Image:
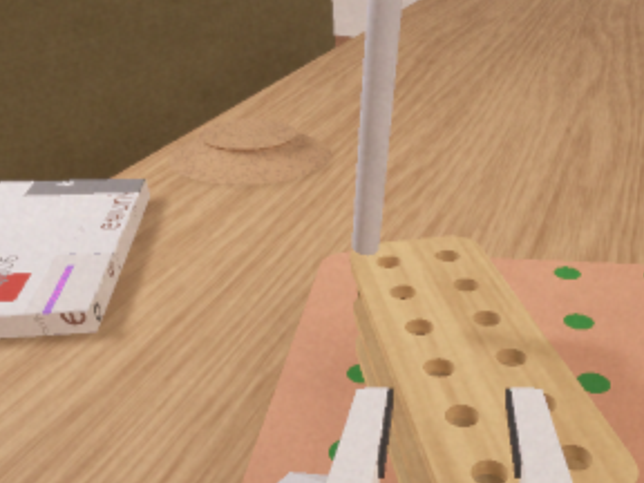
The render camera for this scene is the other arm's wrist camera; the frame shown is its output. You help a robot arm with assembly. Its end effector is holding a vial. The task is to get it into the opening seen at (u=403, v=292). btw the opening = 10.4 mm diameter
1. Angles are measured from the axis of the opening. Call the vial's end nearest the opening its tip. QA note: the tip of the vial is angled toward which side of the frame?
Left
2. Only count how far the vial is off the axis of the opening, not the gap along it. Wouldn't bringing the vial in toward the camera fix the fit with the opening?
No
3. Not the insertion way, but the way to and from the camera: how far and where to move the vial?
16.8 mm farther from the camera
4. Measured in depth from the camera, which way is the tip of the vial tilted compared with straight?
Away from the camera
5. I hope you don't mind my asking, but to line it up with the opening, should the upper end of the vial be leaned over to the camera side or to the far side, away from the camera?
Far side
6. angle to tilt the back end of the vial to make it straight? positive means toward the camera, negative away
-3°
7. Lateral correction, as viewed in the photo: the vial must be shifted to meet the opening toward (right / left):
Right
